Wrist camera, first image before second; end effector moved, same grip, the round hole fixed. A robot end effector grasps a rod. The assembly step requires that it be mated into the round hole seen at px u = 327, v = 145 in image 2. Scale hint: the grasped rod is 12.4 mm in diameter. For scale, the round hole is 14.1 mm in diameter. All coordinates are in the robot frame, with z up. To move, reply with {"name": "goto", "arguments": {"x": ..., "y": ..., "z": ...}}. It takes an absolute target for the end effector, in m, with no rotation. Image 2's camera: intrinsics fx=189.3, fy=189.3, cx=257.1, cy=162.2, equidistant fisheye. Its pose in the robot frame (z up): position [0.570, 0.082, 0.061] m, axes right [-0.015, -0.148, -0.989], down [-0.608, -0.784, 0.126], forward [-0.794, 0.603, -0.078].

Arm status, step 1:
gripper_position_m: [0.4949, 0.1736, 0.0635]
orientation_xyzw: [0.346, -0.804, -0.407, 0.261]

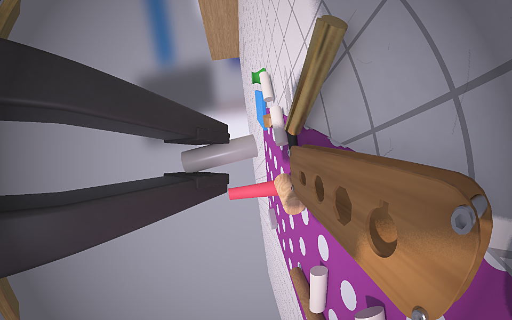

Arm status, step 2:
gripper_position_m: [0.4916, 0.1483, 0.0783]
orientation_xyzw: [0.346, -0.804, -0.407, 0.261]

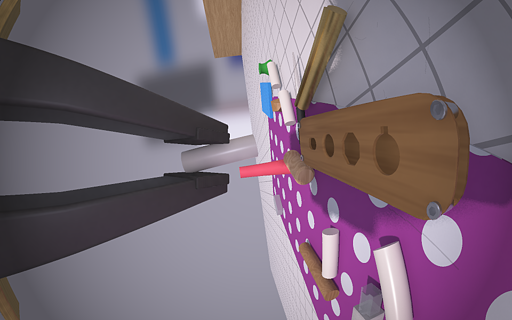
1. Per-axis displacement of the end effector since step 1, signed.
[-0.0033, -0.0253, 0.0148]
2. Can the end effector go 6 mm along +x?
{"name": "goto", "arguments": {"x": 0.4976, "y": 0.1483, "z": 0.0783}}
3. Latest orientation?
[0.346, -0.804, -0.407, 0.261]
